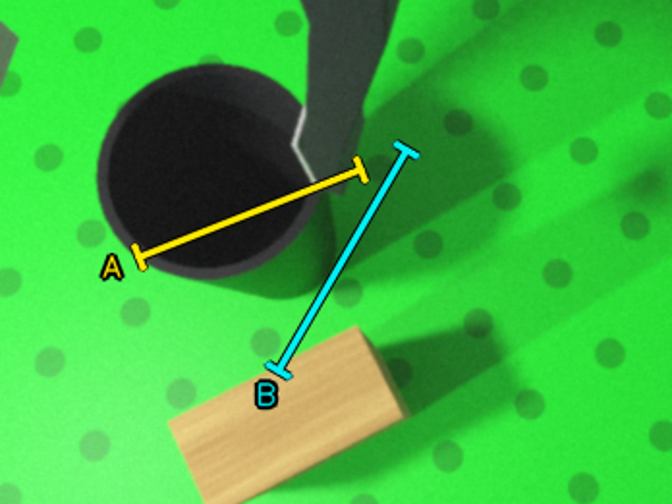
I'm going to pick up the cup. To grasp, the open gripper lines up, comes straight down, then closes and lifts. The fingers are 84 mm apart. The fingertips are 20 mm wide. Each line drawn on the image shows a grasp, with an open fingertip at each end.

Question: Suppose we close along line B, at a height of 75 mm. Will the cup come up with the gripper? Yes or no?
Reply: No
